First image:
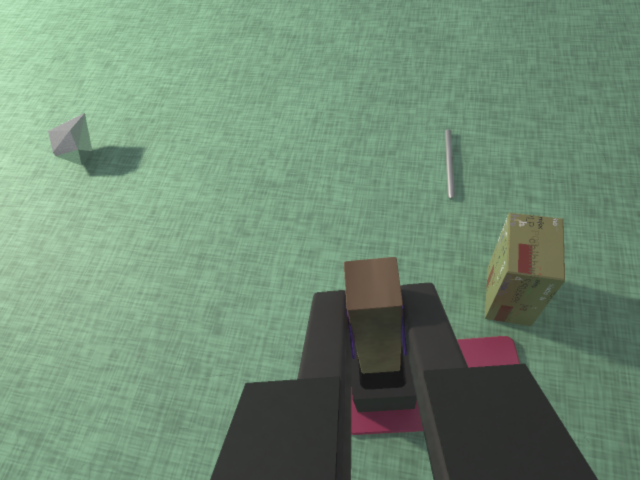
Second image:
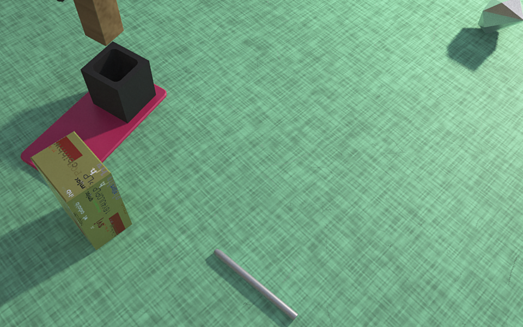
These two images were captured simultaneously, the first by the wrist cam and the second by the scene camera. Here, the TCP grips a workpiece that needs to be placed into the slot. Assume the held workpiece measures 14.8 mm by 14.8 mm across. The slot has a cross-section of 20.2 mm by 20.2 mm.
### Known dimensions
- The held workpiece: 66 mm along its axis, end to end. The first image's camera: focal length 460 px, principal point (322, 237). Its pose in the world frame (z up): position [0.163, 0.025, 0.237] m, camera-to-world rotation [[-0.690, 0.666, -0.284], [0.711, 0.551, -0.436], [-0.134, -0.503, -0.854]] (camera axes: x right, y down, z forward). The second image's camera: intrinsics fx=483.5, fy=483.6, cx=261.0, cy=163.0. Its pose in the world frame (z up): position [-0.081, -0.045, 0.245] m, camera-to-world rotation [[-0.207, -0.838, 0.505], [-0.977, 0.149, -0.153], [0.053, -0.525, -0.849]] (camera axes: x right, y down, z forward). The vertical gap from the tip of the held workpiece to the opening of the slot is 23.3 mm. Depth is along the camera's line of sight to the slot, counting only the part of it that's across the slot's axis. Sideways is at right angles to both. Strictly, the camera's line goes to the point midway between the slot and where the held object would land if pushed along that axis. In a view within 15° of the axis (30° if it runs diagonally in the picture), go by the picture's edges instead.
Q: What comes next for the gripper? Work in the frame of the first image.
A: It's lined up and straight, so slide it straight in.
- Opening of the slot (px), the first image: (381, 365)
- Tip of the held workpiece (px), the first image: (379, 353)
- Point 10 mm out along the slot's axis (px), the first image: (381, 358)
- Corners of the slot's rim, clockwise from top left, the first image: (356, 344), (402, 340), (407, 387), (360, 390)
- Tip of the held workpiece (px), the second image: (104, 32)
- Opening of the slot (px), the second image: (115, 64)
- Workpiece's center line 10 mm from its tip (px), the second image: (100, 18)
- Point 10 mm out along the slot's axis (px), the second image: (111, 52)
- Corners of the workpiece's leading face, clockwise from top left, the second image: (84, 35), (103, 19), (124, 30), (105, 46)
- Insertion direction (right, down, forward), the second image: [-0.05, 0.53, 0.85]
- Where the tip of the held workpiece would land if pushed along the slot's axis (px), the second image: (113, 63)
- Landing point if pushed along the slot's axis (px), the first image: (380, 368)
